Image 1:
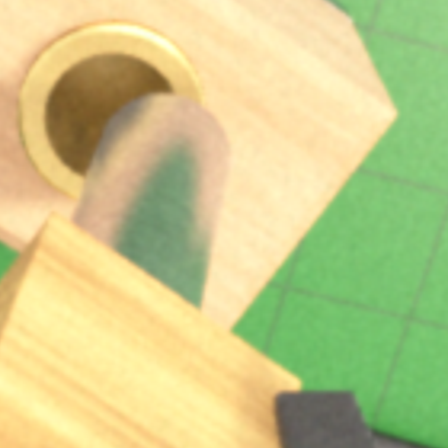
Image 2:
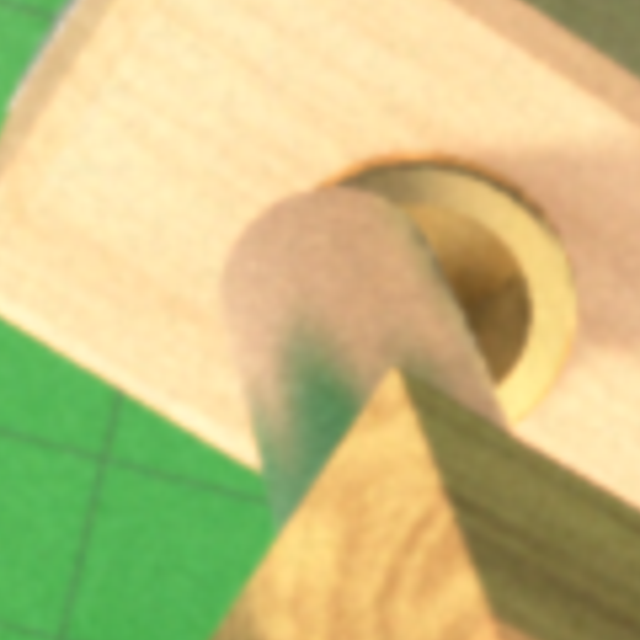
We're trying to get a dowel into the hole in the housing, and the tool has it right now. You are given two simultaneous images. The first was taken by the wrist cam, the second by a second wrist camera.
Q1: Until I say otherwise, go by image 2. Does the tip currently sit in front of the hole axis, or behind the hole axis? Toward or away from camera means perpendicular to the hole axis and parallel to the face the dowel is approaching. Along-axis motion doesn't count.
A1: In front

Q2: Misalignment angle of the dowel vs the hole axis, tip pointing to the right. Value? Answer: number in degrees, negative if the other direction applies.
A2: -9

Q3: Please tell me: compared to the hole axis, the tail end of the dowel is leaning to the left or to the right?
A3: Right

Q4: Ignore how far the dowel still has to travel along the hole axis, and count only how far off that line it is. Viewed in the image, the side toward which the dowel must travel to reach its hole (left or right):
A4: Right

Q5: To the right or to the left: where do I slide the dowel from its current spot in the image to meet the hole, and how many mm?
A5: To the right, 5.4 mm

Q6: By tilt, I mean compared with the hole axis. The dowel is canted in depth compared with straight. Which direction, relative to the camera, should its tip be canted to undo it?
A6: Toward the camera

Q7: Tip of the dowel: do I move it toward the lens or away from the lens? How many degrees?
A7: Toward the lens, 2°
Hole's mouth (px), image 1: (112,119)
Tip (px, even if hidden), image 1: (167,151)
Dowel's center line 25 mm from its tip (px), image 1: (137,253)
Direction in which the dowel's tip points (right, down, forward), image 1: [0.10, -0.46, 0.88]
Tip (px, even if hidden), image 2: (327,285)
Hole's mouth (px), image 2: (420,312)
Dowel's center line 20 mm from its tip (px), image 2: (371,411)
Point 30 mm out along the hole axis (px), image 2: (408,523)
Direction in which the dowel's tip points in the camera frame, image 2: [-0.21, -0.44, 0.87]
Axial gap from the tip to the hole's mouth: 2.2 mm
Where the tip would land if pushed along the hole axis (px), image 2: (329,271)
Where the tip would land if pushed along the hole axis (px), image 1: (165,143)
